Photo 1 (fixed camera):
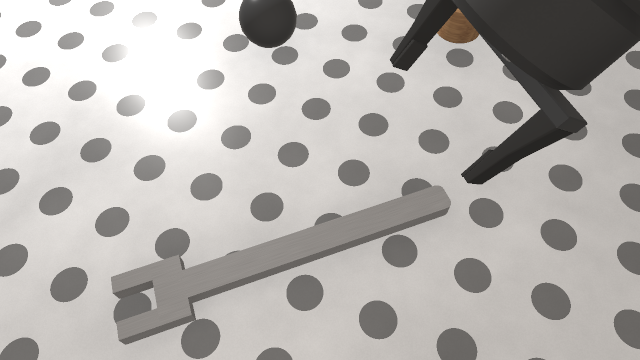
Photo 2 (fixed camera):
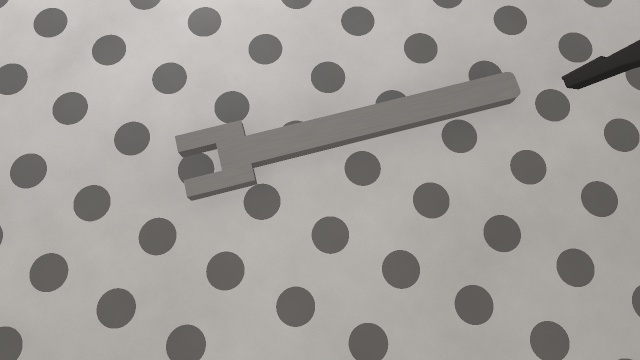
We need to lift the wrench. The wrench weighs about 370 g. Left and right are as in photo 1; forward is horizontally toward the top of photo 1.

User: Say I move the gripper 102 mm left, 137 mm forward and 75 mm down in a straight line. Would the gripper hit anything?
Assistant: Yes.
